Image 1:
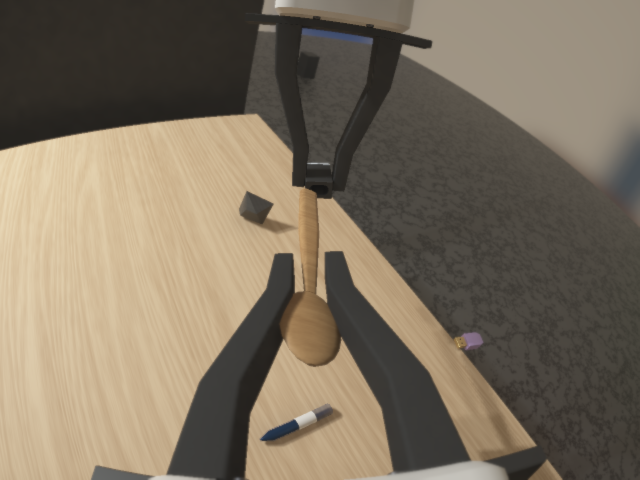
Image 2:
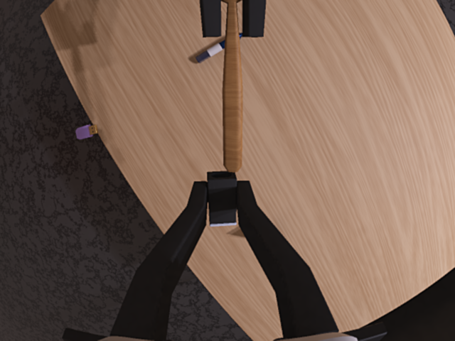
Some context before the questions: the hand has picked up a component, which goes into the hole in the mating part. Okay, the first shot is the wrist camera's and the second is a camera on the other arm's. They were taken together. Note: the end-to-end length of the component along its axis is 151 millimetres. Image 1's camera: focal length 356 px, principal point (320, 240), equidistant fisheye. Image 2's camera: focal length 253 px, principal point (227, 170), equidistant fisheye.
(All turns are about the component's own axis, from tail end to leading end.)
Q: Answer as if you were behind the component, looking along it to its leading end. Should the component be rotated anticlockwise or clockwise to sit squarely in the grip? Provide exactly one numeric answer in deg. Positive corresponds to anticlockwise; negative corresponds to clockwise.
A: 25

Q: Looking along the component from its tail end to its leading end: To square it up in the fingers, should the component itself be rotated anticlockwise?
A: Yes

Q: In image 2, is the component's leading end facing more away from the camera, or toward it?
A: Away
